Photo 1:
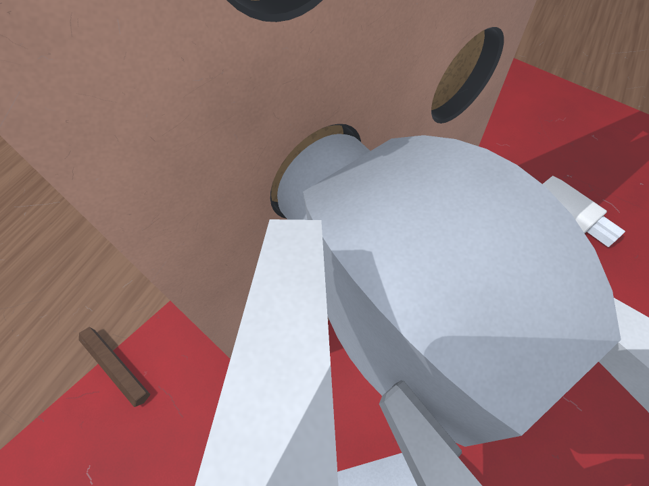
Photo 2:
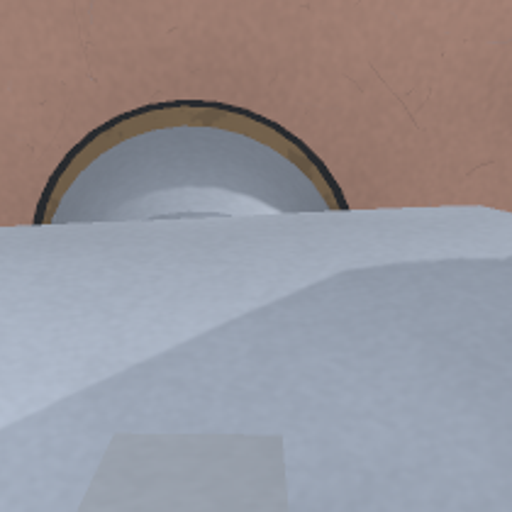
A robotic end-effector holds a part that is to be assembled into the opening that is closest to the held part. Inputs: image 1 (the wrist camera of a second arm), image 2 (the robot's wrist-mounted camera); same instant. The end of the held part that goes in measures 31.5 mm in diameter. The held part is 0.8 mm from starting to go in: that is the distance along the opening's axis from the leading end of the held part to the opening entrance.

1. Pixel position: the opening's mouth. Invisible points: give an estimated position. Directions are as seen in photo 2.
(197, 279)
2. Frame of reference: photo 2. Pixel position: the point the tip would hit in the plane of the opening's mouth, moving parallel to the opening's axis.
(197, 278)
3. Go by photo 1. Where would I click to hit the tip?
(319, 176)
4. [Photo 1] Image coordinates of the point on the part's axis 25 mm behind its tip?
(372, 232)
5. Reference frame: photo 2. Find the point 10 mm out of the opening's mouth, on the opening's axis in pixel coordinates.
(201, 336)
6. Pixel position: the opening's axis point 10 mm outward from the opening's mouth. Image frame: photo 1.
(338, 195)
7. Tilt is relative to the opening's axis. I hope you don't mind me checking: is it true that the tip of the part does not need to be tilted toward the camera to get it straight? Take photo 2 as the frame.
No
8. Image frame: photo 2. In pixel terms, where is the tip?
(197, 282)
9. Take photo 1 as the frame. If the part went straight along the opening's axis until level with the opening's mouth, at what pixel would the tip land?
(317, 175)
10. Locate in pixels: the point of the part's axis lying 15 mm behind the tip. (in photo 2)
(202, 366)
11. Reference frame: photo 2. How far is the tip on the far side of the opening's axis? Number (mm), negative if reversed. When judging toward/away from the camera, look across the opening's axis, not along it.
-0.1
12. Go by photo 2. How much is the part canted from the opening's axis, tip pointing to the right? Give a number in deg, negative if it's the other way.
+1
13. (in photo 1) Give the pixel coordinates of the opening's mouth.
(318, 174)
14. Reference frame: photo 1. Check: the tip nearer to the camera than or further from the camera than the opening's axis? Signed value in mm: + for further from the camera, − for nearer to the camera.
0.0
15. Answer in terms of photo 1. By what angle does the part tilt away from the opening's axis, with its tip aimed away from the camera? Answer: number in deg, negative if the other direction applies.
0
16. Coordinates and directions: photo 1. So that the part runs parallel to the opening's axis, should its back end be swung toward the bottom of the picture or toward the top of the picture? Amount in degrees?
2 degrees up
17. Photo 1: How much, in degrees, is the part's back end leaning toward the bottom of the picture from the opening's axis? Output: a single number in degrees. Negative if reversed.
+2
